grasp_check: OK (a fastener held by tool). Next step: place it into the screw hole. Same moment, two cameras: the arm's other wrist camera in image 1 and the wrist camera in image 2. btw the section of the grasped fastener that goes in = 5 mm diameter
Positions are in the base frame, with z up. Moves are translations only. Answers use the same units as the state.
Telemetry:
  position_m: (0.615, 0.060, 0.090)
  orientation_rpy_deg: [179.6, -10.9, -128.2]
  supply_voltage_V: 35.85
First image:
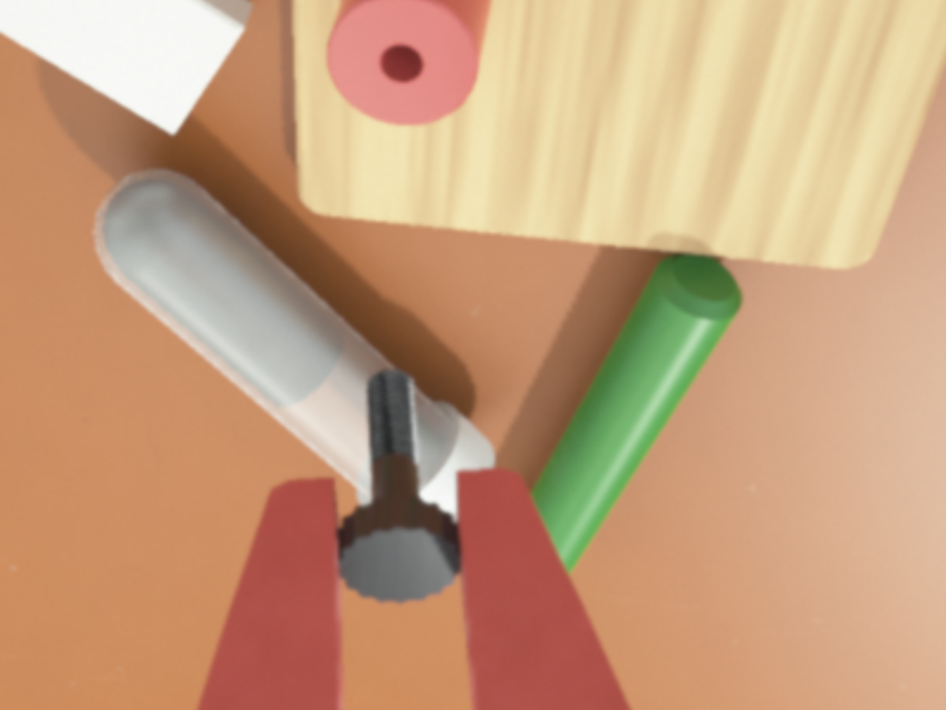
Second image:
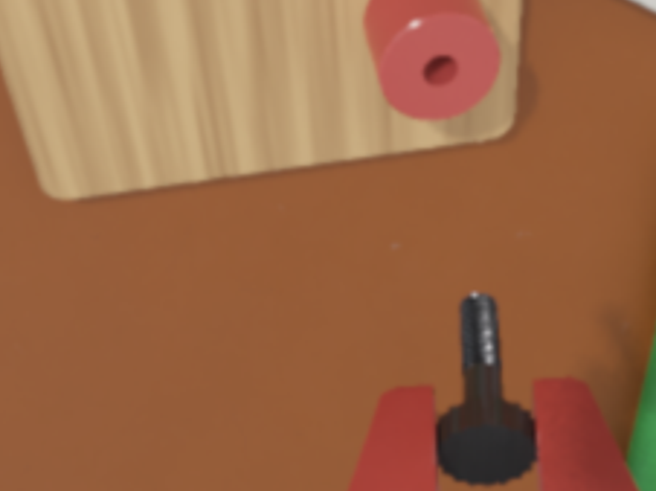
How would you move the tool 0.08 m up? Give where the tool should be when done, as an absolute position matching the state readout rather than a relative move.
(0.615, 0.060, 0.170)

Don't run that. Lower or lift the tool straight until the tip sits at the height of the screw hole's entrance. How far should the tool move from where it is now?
(0.000, 0.000, -0.054)
